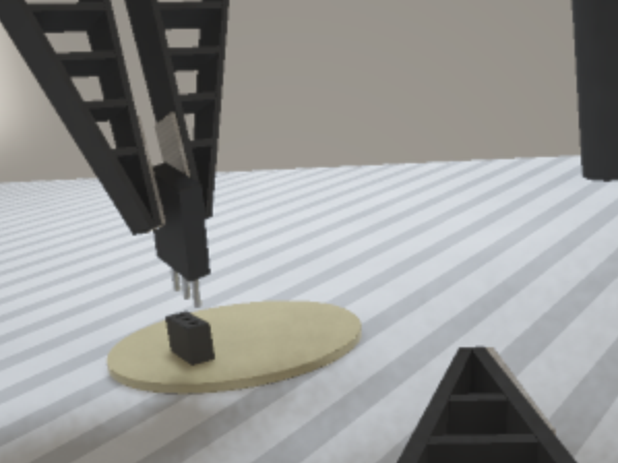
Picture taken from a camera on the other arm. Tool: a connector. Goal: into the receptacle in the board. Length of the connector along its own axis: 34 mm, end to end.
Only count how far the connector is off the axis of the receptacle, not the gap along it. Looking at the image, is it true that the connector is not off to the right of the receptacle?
No
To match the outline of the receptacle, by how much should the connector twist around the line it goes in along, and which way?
Clockwise, 8°.
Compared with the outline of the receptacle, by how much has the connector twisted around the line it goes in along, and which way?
Anticlockwise, 8°.
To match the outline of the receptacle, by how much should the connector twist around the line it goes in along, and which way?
Clockwise, 8°.
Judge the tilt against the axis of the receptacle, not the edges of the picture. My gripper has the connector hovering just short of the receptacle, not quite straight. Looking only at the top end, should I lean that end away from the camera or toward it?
Away from the camera.
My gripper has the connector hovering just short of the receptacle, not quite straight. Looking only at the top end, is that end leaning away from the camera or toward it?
Toward the camera.
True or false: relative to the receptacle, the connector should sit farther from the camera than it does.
True
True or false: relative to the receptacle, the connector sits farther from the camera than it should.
False
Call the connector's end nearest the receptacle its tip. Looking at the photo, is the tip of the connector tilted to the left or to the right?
To the left.
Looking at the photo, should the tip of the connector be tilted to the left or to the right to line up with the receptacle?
To the right.
